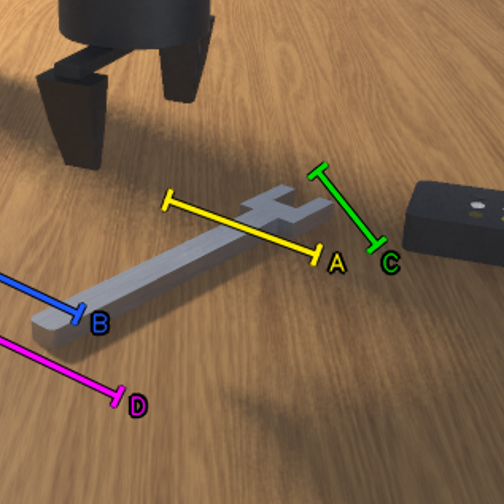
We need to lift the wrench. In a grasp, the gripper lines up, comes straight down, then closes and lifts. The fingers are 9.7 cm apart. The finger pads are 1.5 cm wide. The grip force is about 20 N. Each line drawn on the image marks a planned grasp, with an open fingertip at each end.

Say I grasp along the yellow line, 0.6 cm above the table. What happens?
It's held firmly, and lifts cleanly.
